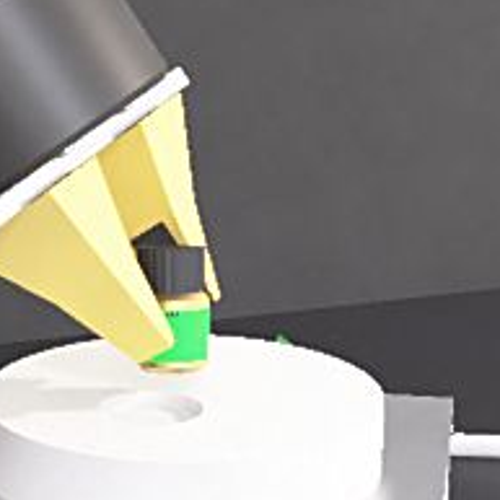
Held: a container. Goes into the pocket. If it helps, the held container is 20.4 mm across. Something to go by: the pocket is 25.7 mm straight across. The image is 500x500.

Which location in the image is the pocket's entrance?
(151, 408)
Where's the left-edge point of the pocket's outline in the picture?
(104, 407)
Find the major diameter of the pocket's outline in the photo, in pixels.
92
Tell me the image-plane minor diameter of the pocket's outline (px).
30
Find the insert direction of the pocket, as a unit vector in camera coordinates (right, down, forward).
[-0.03, 0.91, 0.42]
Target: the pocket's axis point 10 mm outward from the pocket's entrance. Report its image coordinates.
(150, 373)
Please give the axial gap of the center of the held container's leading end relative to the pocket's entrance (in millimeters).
7.7
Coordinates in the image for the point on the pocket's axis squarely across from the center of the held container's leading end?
(150, 381)
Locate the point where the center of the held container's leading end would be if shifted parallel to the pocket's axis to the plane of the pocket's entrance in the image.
(172, 396)
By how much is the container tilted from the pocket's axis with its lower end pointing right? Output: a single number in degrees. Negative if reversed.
+1
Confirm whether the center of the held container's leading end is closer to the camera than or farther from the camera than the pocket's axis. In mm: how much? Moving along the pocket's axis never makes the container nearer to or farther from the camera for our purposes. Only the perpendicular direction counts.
Unclear from this view: probably between 7.0 mm farther and 17.0 mm farther. I'd look again from closer, or from another side.
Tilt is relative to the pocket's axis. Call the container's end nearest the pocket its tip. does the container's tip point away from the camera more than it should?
no
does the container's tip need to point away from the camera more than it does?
yes
